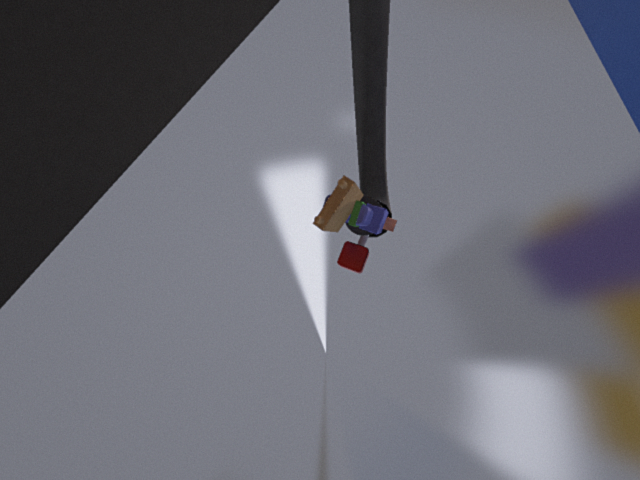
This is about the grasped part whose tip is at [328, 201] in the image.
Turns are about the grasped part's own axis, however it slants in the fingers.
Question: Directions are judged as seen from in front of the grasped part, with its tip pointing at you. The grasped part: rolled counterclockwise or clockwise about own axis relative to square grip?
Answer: clockwise
